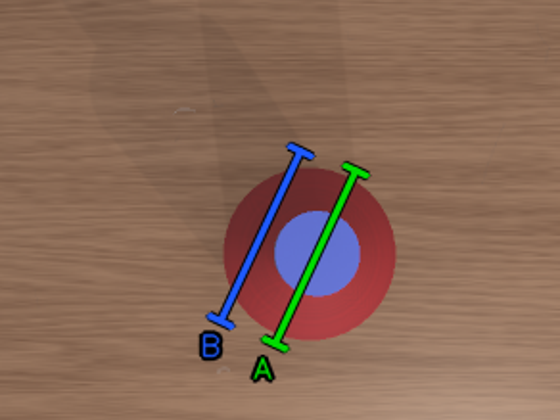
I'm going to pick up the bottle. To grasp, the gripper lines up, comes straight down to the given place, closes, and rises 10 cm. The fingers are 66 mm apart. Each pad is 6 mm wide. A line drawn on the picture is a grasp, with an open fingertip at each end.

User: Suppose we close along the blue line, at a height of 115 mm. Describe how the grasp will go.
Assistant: The fingers miss it, and close on air.
